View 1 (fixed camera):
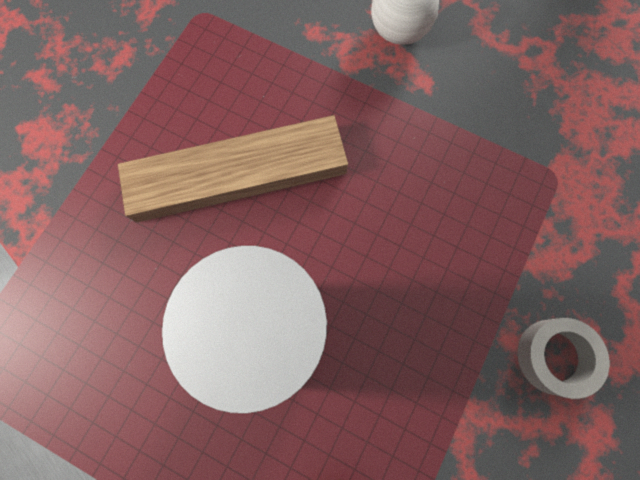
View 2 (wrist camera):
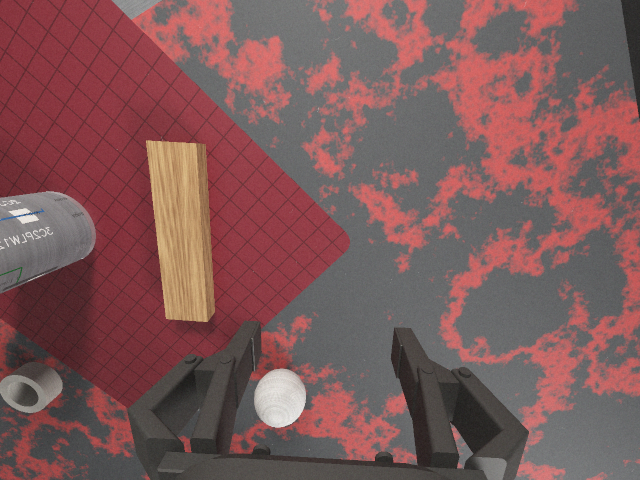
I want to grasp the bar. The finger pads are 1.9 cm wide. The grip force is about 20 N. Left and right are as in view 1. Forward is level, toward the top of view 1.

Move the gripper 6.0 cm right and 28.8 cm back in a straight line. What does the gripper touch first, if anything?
The can
